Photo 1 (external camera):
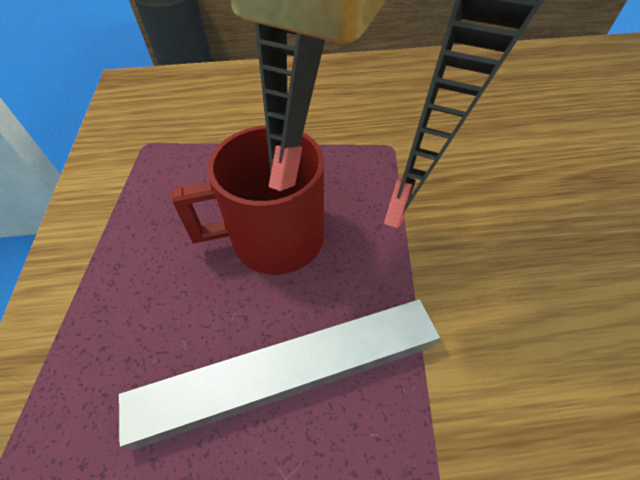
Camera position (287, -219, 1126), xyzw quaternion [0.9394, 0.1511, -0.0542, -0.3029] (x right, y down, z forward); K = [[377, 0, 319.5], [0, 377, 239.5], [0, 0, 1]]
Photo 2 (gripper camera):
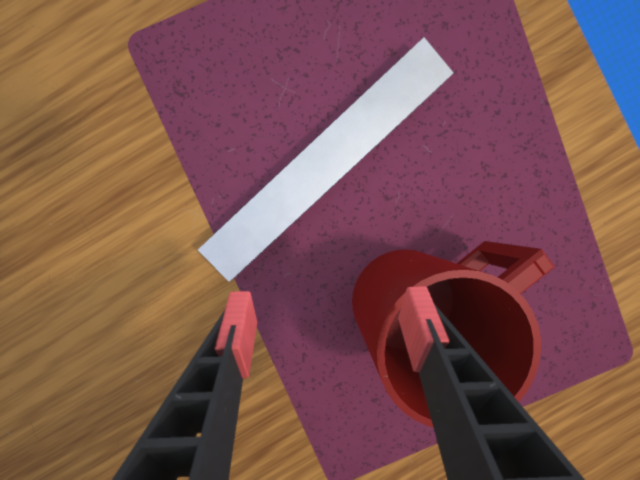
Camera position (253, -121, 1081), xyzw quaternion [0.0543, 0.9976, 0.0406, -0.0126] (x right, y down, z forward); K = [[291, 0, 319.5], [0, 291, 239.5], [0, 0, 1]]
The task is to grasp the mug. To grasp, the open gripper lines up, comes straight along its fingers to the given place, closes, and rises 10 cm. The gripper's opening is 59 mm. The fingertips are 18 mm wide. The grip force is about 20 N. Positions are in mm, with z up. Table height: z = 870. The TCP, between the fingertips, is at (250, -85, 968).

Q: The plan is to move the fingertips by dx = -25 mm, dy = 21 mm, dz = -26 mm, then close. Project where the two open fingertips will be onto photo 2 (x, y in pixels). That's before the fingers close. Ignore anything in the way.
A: (319, 326) and (438, 322)

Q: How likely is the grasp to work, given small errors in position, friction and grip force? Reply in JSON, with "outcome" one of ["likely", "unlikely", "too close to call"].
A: {"outcome": "likely"}
